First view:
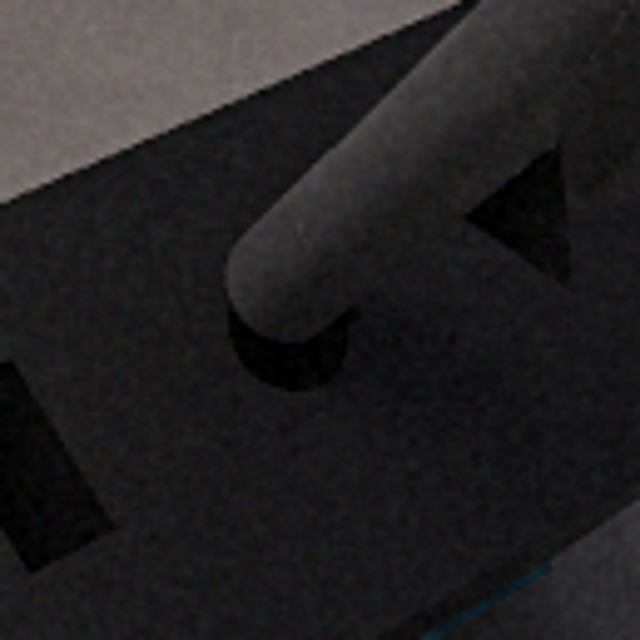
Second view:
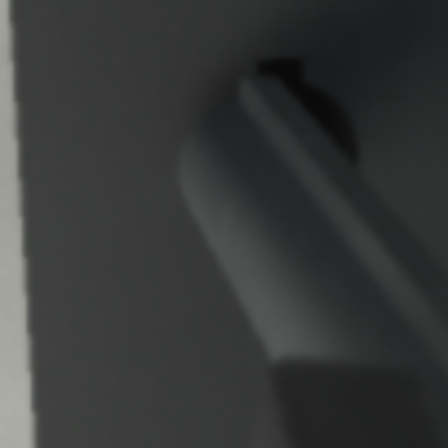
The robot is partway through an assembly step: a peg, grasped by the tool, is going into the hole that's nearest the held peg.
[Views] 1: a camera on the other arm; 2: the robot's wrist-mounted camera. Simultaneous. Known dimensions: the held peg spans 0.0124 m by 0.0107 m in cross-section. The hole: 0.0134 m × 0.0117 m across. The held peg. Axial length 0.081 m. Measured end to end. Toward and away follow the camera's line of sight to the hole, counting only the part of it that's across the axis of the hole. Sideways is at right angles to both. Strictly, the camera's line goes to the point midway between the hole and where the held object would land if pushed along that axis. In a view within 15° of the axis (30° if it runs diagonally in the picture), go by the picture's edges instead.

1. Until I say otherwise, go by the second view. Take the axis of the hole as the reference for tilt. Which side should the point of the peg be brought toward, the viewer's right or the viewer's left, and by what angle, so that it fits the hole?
The viewer's right, 5°
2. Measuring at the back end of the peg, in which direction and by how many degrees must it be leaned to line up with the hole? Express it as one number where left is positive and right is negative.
+5°
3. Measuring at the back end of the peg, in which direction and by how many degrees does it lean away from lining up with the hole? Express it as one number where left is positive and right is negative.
-5°
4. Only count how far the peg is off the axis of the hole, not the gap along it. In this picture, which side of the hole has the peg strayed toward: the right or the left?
It has strayed toward the left.
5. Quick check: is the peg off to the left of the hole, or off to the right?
It's off to the left.
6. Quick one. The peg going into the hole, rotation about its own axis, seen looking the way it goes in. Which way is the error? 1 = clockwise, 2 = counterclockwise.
1
